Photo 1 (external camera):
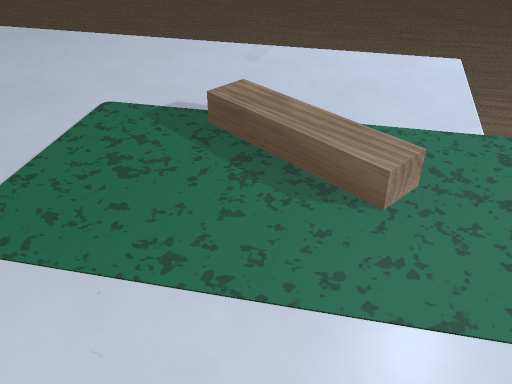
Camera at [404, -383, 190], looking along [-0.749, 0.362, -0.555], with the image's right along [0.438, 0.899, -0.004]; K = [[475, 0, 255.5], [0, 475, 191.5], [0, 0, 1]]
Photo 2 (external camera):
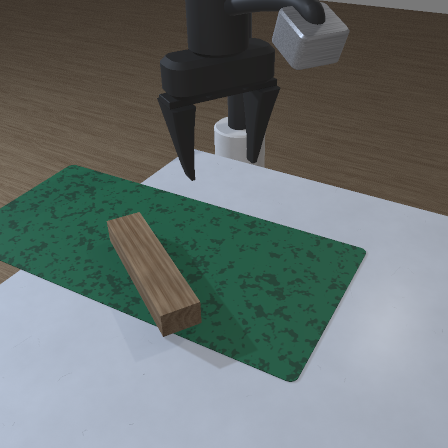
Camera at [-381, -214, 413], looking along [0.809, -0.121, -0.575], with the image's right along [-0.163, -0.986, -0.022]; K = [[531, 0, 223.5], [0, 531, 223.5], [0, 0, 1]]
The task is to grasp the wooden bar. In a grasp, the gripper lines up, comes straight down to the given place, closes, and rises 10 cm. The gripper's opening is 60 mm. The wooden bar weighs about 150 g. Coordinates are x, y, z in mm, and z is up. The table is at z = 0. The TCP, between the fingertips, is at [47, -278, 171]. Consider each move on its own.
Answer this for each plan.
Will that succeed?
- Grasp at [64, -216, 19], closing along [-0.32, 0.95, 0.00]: Yes
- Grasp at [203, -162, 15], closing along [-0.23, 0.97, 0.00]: No
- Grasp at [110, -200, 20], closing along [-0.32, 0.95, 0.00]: Yes
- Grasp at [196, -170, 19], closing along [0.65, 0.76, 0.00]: No
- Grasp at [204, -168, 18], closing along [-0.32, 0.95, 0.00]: No
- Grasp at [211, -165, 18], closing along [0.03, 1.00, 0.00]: No
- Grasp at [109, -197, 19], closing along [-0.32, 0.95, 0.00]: Yes
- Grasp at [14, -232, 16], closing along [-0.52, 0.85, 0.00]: No
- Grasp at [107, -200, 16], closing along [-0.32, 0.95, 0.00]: Yes
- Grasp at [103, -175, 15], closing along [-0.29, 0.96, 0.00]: No
